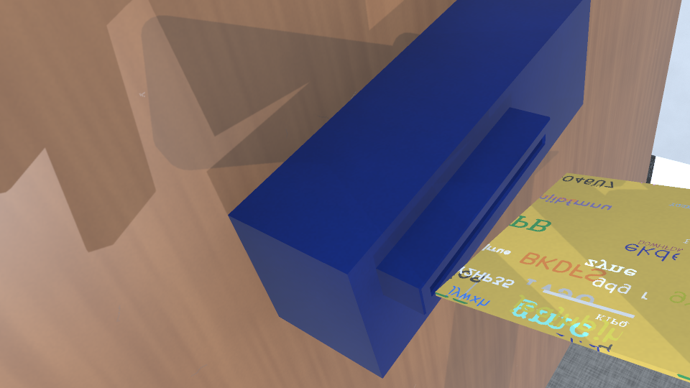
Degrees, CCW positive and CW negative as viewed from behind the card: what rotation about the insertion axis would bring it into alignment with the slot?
13°

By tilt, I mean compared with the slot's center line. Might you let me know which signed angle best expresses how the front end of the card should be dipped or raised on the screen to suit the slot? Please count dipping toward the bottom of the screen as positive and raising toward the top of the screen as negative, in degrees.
-7°

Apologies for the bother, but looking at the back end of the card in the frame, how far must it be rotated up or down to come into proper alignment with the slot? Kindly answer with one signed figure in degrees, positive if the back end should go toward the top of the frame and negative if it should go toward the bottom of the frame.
-7°

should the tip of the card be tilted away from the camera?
no

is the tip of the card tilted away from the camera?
yes

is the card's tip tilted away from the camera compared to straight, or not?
yes

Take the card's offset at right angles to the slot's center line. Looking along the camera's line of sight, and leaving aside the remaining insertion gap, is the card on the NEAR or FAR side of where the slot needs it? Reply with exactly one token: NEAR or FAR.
NEAR

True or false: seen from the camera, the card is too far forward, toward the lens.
True

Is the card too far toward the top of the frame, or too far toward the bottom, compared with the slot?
Too far toward the bottom

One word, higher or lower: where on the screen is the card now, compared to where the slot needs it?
lower
